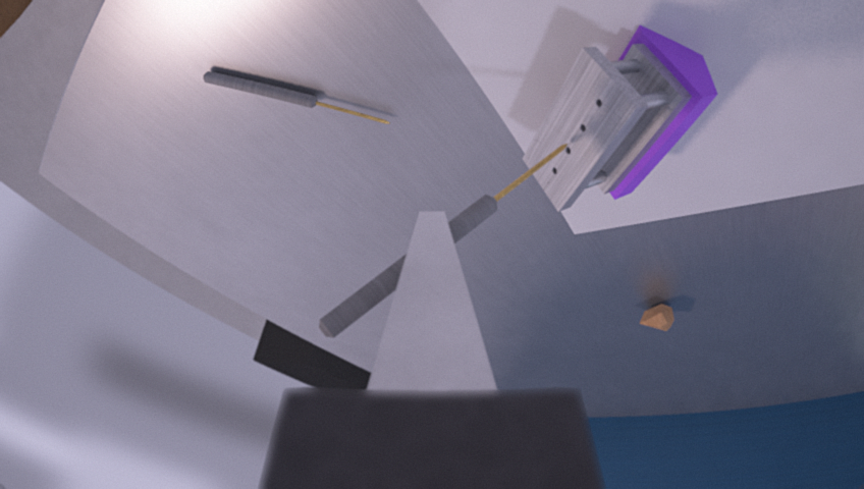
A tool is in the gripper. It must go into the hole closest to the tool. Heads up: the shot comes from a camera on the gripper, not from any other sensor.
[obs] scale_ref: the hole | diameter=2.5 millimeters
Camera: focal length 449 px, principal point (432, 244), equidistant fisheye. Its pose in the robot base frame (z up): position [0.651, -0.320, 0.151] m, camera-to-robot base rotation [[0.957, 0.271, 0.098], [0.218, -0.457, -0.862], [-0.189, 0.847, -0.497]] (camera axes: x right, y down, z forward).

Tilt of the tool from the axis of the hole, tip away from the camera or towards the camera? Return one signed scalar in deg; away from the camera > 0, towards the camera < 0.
2
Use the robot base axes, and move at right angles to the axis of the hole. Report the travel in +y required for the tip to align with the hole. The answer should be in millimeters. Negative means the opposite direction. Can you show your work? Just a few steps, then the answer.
Move down in the image ≈ 2.3 mm, along [0.55, -0.47, 0.69]
Move away from the camera ≈ 2.6 mm, along [-0.27, -0.88, -0.39]
y: 2.3 × -0.47 + 2.6 × -0.88 = -3.4 mm
=> -3.4
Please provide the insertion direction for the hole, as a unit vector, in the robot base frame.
[0.79, 0.03, -0.61]
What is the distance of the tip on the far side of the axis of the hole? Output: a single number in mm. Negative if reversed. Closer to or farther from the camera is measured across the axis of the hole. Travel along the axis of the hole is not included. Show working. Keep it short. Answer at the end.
Tip at (567, 143), hole at (567, 150)
Gap along the axis ≈ 1.5 mm
Pushed straight in, it lands at (570, 142)
Its miss has a component of 4.9 px towards the camera
Scale that way ≈ 1.88 px/mm
Offset = 4.9 / 1.88 = 2.6 mm
=> -2.6
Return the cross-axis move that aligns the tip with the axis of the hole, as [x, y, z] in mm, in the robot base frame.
[0.6, -3.4, 0.6]
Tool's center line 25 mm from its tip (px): (520, 179)
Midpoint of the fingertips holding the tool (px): (432, 240)
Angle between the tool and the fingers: 53 deg
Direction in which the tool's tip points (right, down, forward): [0.74, -0.57, 0.35]
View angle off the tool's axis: 48 deg
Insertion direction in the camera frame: [0.88, -0.32, 0.36]
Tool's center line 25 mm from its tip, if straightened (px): (510, 159)
